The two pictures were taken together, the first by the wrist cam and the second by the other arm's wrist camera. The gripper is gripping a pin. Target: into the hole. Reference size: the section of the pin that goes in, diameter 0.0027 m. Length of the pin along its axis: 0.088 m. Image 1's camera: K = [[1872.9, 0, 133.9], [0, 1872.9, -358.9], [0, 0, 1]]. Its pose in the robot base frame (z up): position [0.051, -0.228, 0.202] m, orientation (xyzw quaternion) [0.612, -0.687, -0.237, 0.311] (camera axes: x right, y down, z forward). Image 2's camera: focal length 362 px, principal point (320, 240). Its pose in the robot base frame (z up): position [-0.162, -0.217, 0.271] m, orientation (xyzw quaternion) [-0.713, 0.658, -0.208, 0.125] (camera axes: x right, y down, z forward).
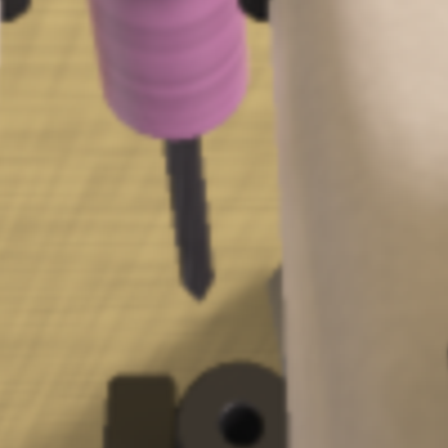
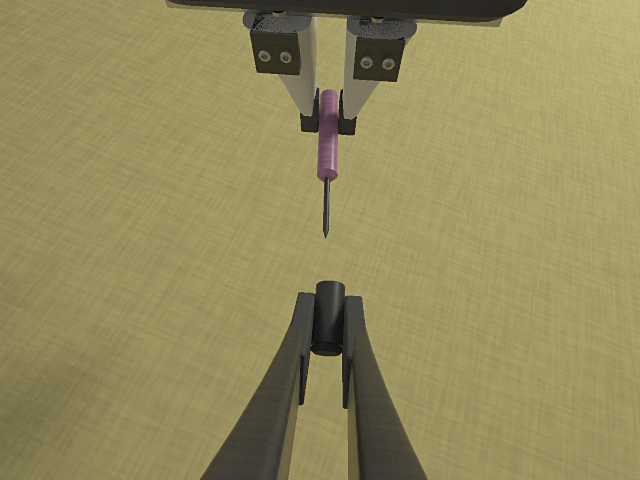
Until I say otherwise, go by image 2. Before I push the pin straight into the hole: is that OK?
No. Swing the pin's back end 3 degrees to the right, pivoting on its tip. Move the pin 3.4 mm to the right and 1.2 mm toward the viewer. Then slide it straight in.
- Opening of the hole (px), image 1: (241, 424)
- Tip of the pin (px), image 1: (199, 300)
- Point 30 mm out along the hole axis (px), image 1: (245, 262)
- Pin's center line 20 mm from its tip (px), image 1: (185, 173)
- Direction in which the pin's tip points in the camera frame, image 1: [0.08, 0.70, 0.71]
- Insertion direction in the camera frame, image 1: [0.03, 0.70, 0.71]
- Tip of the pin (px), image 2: (325, 238)
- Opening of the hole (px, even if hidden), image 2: (330, 285)
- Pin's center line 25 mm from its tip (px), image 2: (326, 189)
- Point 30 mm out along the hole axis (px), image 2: (334, 219)
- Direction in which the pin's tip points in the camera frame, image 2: [-0.03, 0.88, -0.47]
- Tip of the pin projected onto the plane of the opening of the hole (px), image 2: (322, 285)
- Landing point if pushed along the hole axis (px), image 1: (201, 411)
